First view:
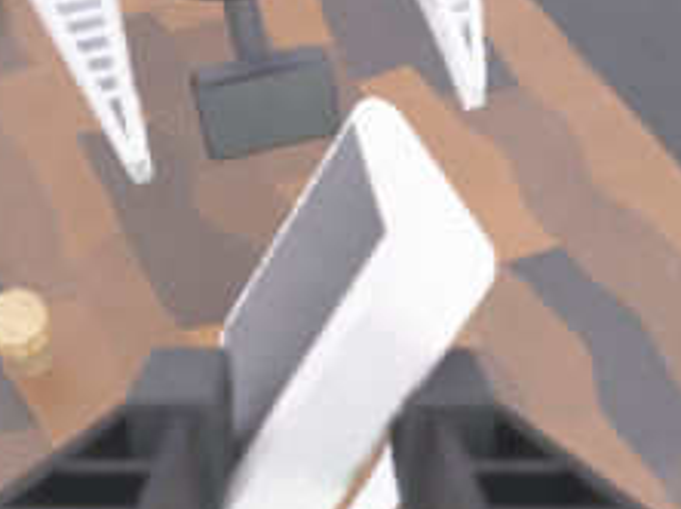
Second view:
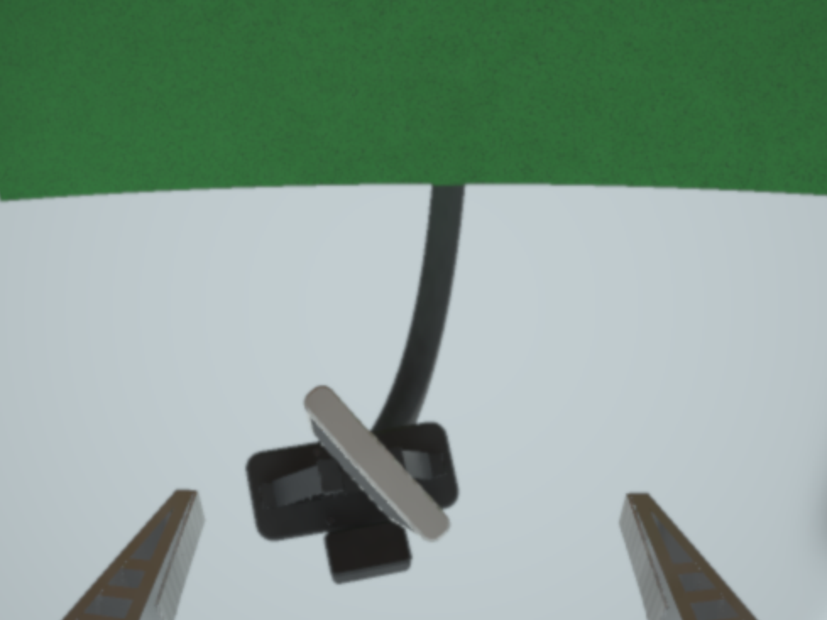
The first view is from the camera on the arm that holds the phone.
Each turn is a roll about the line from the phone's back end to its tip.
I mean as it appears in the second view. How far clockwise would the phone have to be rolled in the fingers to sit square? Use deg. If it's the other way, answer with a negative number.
31.2
